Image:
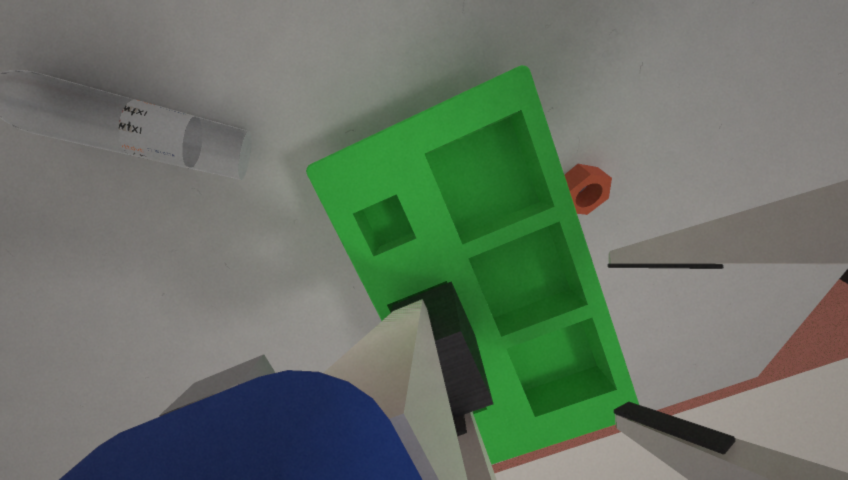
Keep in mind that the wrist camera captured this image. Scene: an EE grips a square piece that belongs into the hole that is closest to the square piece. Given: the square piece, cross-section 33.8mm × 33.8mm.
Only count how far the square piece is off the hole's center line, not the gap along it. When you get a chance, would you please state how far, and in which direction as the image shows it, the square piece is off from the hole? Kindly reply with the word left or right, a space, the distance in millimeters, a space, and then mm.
right 3 mm
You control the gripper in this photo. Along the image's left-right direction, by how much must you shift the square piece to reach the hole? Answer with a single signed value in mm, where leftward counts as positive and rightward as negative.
+3 mm
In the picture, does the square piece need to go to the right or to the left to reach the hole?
It needs to go to the left.
